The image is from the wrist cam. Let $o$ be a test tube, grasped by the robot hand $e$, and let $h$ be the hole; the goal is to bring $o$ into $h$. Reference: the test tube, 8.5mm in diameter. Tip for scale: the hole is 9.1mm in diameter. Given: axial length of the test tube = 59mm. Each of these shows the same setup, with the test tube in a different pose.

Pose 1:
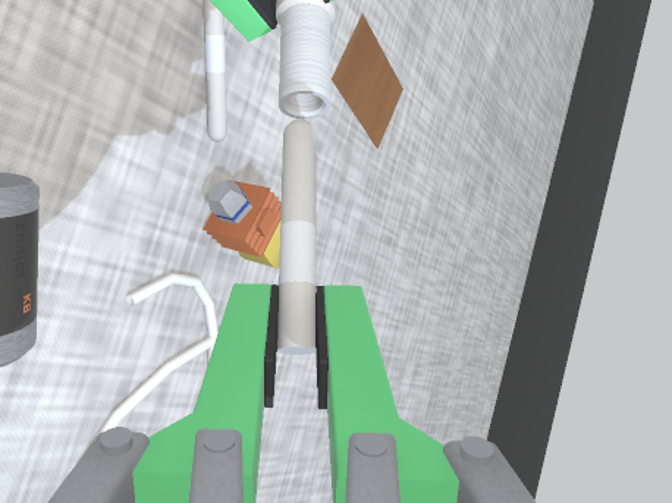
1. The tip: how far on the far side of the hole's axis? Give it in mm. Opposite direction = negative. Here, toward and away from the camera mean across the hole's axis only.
3.6
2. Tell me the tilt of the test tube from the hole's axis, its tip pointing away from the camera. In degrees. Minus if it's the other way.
0
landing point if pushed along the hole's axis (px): (299, 112)
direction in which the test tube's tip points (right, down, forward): [0.03, -0.91, 0.42]

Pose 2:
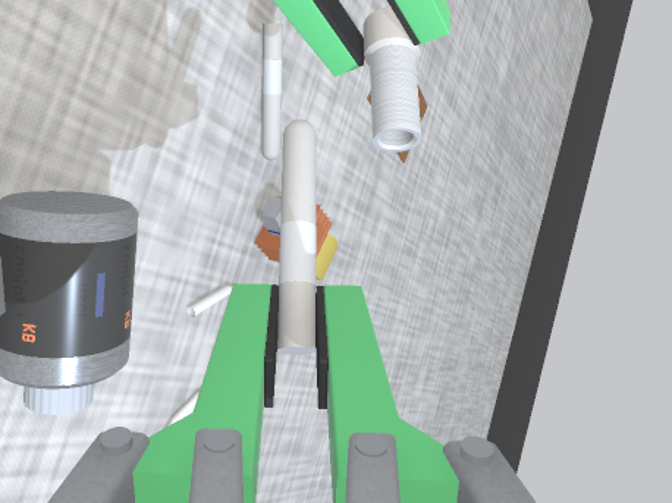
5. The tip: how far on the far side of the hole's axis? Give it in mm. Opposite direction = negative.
-15.4
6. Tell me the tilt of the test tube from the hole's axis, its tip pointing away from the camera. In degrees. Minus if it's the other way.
0
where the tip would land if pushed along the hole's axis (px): (299, 114)
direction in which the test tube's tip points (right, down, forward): [0.03, -0.91, 0.42]

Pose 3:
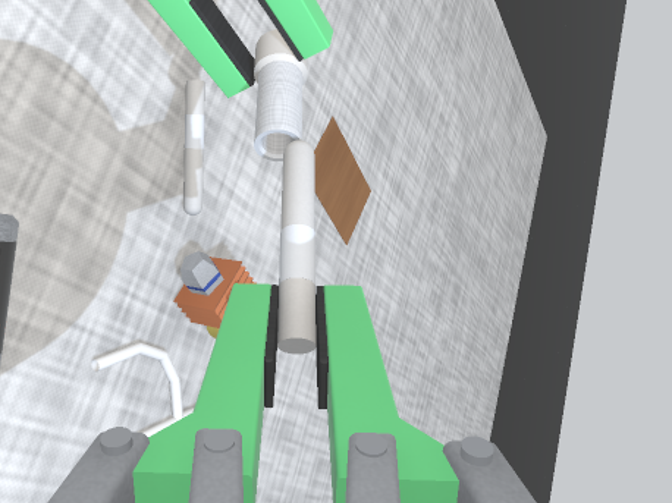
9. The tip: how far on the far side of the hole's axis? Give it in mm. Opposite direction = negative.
-2.3
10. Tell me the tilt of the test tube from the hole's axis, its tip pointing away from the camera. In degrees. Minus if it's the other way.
0
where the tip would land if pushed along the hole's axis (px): (299, 141)
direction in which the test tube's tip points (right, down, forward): [0.03, -0.80, 0.60]

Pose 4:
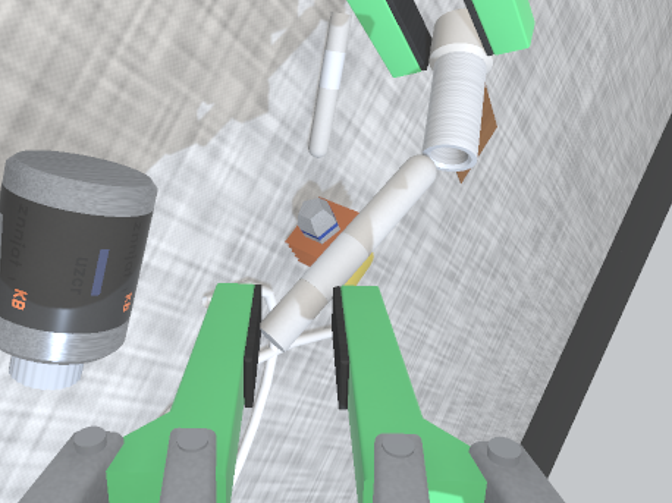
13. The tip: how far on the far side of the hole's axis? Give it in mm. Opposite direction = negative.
0.6
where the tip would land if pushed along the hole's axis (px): (429, 157)
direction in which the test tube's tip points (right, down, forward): [0.67, -0.70, 0.27]

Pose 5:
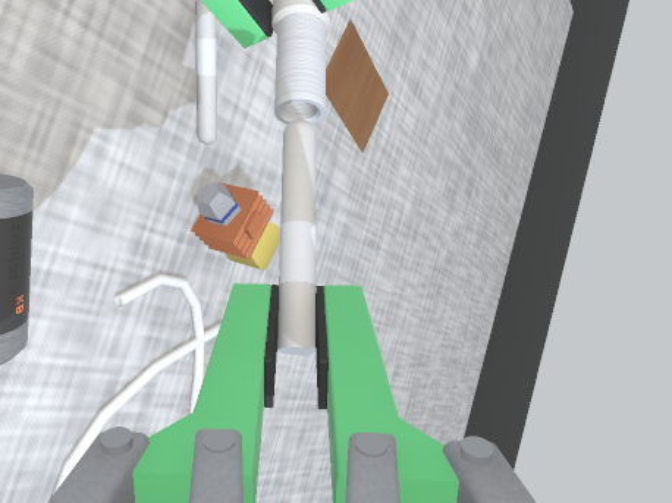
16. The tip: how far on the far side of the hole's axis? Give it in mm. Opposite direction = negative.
0.0
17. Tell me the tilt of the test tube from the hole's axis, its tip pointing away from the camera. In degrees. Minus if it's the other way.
0
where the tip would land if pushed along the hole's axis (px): (299, 113)
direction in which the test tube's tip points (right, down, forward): [0.03, -0.91, 0.42]

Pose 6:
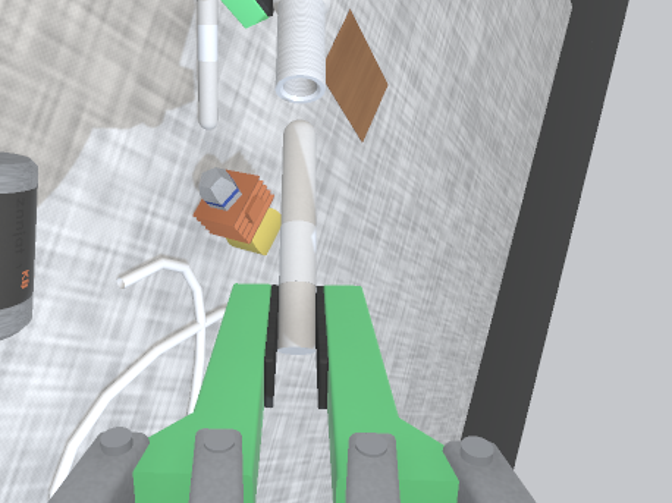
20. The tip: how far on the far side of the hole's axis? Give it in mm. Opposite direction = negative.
-0.1
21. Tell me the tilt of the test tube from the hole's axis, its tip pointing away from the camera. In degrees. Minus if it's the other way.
0
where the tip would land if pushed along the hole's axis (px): (300, 89)
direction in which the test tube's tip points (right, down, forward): [0.03, -0.91, 0.42]

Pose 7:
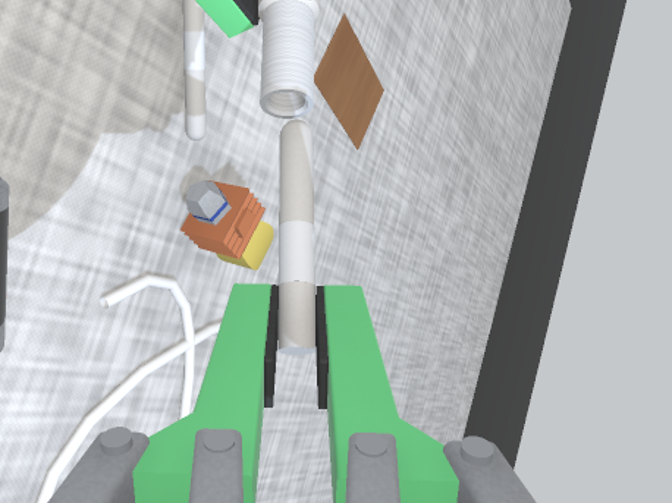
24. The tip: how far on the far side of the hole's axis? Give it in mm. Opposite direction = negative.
8.2
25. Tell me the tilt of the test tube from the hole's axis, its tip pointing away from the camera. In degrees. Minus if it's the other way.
0
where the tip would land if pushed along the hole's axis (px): (296, 121)
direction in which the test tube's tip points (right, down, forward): [0.01, -0.91, 0.42]

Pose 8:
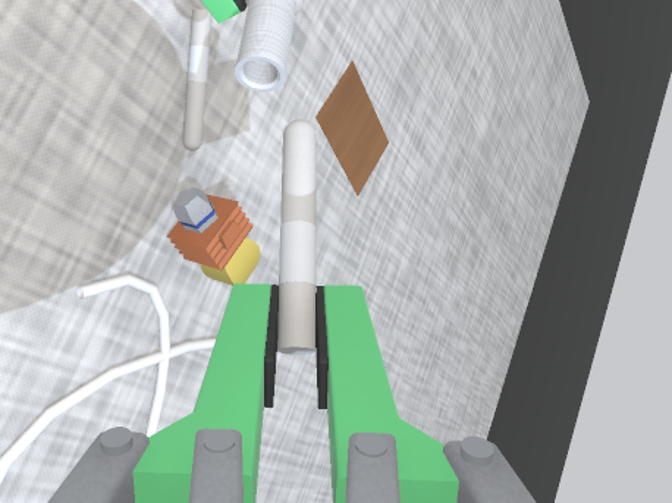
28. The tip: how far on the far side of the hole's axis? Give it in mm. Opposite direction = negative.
4.4
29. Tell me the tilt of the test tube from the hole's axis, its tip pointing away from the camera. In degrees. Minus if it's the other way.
-8
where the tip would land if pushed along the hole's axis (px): (303, 93)
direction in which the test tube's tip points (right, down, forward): [0.03, -0.91, 0.42]
